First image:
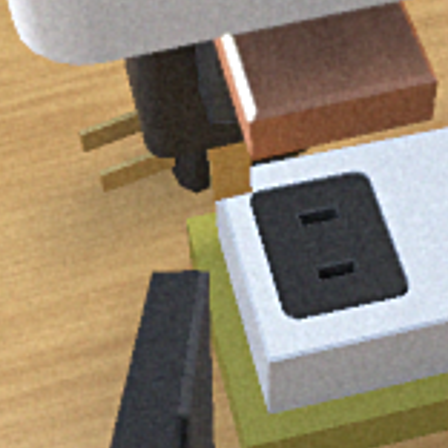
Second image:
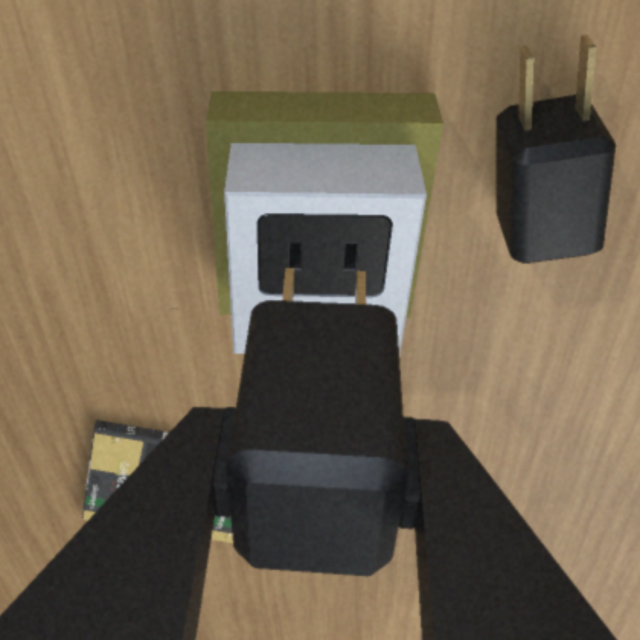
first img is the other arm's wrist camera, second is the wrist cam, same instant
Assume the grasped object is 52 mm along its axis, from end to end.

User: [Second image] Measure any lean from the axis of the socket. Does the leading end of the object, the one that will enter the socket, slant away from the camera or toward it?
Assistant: away

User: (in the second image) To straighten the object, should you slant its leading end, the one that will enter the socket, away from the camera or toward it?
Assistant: toward

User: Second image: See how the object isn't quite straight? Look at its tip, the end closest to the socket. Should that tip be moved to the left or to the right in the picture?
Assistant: Left

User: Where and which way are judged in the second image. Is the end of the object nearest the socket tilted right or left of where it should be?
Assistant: right

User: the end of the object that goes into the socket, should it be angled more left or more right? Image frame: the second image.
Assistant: left

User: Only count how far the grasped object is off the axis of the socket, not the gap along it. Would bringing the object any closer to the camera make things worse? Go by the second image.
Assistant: Yes

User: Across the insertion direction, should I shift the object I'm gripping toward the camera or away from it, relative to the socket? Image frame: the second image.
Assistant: I should shift it away from the camera.
